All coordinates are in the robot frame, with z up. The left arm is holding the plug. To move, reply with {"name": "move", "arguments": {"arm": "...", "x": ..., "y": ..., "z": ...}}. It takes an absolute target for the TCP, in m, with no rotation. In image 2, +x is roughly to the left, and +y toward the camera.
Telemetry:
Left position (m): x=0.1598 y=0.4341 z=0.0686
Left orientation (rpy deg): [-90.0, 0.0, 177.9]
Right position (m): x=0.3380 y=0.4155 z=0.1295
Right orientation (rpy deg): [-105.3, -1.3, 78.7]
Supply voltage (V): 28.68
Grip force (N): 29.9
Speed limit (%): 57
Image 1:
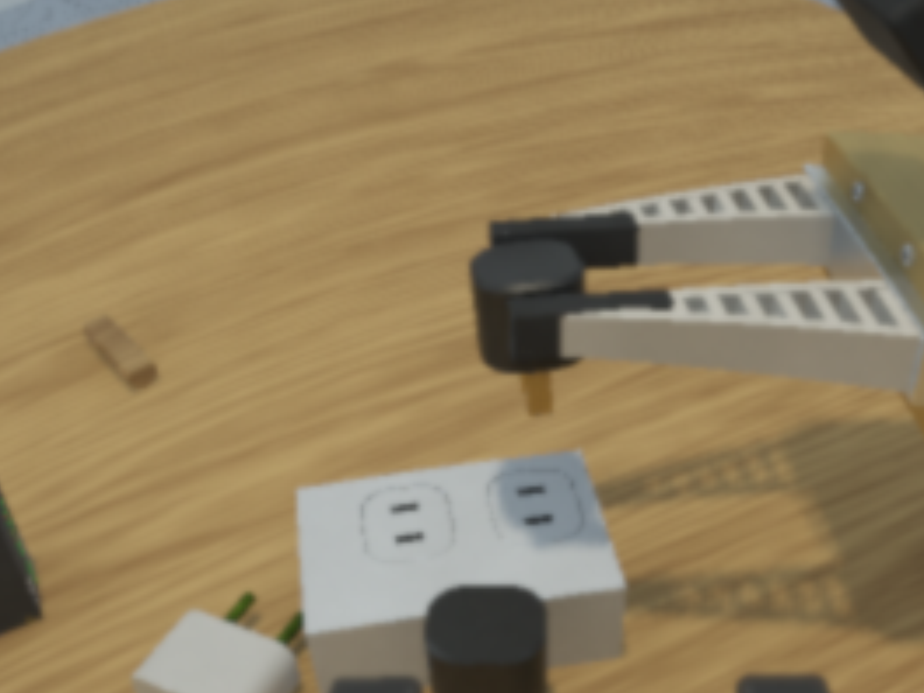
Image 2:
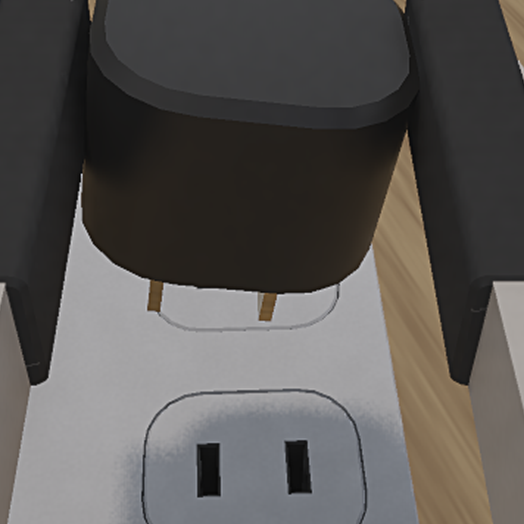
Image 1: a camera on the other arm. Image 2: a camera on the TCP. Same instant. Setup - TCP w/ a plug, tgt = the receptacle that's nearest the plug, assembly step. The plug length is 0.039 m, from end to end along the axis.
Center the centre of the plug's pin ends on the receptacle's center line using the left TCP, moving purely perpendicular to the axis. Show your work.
Now at x=0.1598 y=0.4341 z=0.0686
Move by x=-0.0051 y=-0.0002 z=0.0000
x: 0.1598 - 0.0051 = 0.1547
y: 0.4341 - 0.0002 = 0.4339
z: 0.0686 + 0.0000 = 0.0686
So: {"name": "move", "arguments": {"arm": "left", "x": 0.1547, "y": 0.4339, "z": 0.0686}}

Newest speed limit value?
57%
